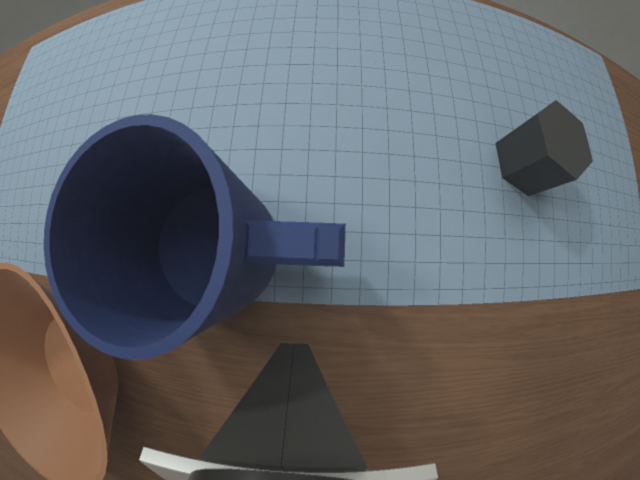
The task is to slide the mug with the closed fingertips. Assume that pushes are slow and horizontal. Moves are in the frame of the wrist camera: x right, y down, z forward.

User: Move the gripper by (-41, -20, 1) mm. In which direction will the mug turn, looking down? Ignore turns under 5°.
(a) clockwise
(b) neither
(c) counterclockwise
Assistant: a

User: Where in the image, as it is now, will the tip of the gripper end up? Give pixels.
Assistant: (205, 301)

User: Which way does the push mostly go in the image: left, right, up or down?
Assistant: left

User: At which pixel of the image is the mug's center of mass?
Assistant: (198, 244)
